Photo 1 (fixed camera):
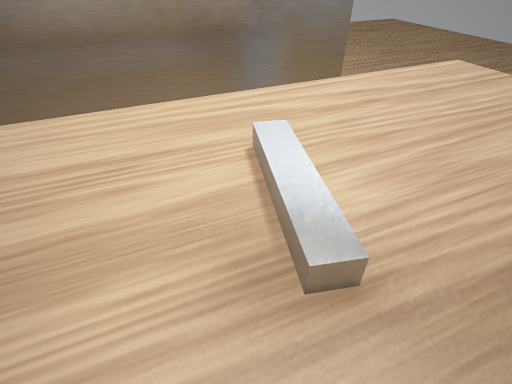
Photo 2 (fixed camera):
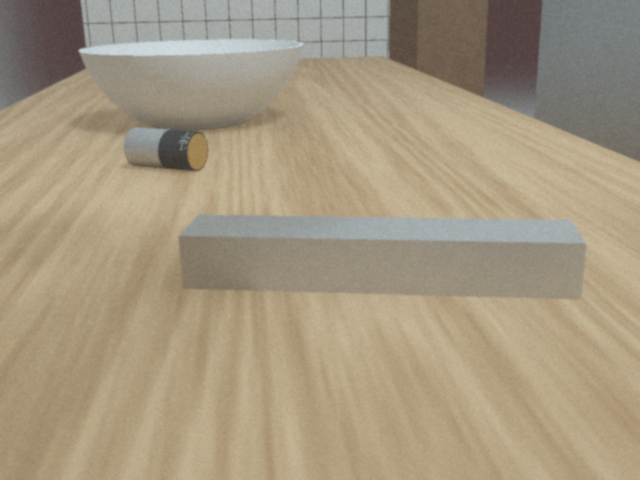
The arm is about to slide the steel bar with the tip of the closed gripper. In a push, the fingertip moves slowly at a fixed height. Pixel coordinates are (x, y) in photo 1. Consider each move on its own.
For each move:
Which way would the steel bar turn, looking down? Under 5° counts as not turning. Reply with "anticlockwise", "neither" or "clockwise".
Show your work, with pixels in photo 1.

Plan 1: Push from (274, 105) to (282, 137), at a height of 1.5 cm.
Center of mass: (292, 183)
The line of the push goes through the center of mass.
That leaves almost no lever to turn it.
Answer: neither

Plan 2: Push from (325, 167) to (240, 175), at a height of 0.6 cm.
Center of mass: (292, 183)
Looking along the push, its line passes 2.2 cm right of the center of mass.
Pushing on the right turns it counterclockwise.
Answer: anticlockwise

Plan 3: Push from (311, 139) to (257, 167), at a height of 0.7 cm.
Center of mass: (292, 183)
Looking along the push, its line passes 3.5 cm right of the center of mass.
Pushing on the right turns it counterclockwise.
Answer: anticlockwise

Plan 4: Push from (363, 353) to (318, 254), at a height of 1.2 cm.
Center of mass: (292, 183)
Looking along the push, its line passes 0.4 cm left of the center of mass.
That leaves almost no lever to turn it.
Answer: neither
